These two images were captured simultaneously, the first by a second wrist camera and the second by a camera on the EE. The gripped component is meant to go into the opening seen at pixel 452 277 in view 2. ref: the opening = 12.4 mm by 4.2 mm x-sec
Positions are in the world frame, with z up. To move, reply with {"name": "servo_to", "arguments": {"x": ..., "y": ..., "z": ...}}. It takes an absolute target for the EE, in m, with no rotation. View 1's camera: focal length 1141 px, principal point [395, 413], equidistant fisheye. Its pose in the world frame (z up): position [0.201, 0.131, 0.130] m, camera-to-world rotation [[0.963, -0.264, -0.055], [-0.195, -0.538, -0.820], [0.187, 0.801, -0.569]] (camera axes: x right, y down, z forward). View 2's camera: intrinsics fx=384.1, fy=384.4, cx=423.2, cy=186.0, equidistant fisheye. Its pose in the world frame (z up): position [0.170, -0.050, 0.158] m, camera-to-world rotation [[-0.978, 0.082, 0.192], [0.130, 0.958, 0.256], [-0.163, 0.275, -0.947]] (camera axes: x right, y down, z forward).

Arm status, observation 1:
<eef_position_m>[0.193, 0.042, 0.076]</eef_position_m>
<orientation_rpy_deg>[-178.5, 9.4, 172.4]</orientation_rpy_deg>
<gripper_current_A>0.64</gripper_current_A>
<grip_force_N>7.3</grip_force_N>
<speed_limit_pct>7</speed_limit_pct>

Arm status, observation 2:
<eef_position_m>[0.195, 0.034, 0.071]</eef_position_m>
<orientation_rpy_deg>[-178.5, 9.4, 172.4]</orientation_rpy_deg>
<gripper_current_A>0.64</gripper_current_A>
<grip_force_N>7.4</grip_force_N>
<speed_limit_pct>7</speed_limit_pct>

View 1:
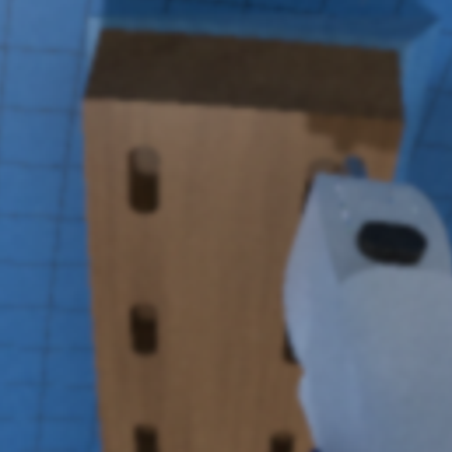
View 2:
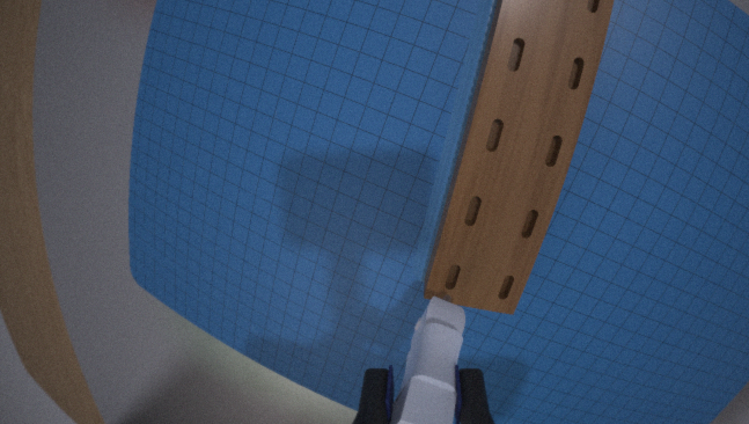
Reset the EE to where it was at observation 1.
{"name": "servo_to", "arguments": {"x": 0.193, "y": 0.042, "z": 0.076}}

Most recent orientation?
[-178.5, 9.4, 172.4]
